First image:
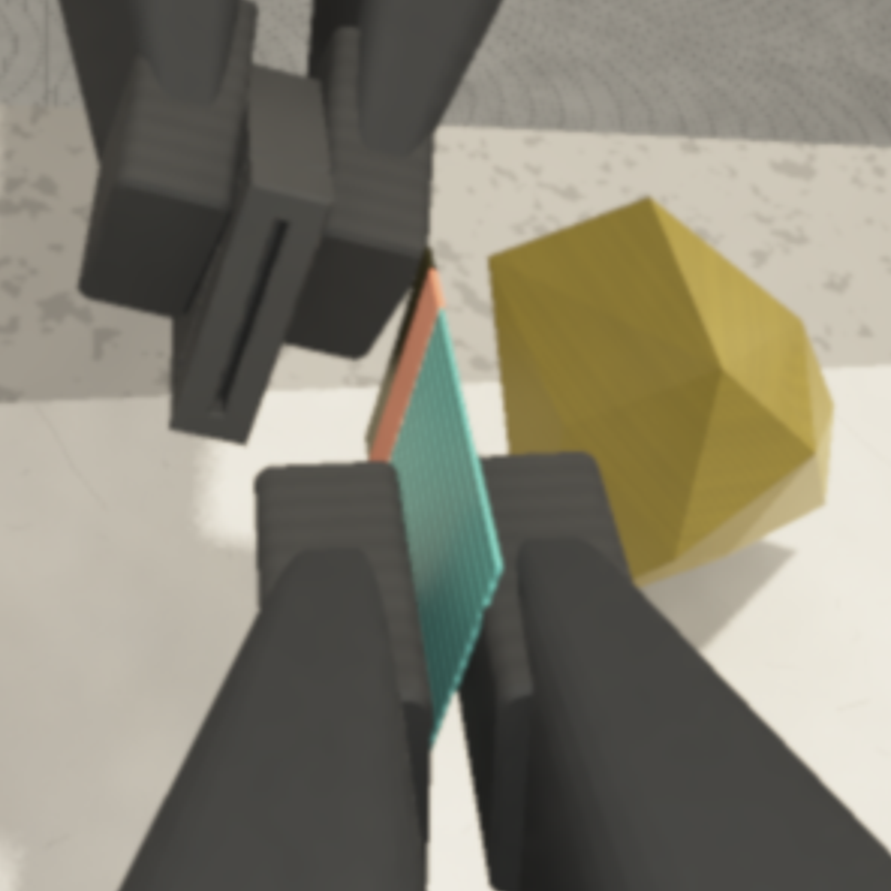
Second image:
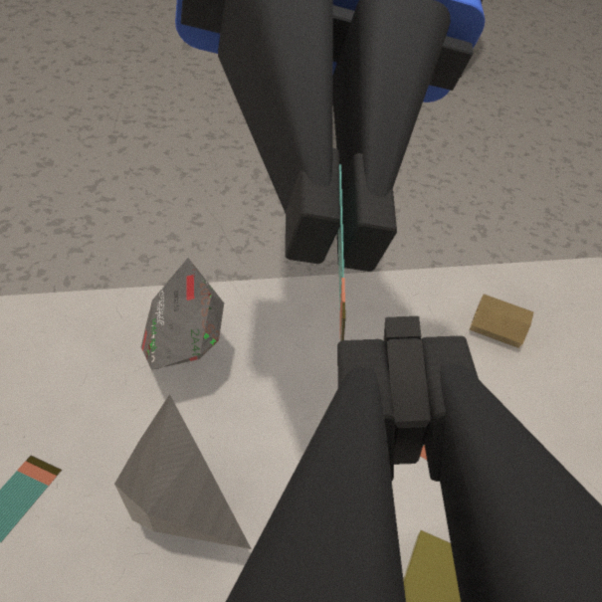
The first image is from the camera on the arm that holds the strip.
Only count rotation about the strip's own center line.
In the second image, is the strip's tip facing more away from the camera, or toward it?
Toward

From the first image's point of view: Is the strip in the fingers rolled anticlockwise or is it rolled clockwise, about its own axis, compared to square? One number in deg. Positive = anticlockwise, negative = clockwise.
-15

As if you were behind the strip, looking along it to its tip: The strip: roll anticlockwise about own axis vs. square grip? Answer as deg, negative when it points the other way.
-15

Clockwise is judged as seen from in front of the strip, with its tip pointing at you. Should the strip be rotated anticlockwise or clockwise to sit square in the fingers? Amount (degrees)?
Clockwise, 15°

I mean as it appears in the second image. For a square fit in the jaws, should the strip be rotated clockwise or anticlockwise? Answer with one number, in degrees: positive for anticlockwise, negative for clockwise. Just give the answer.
-15
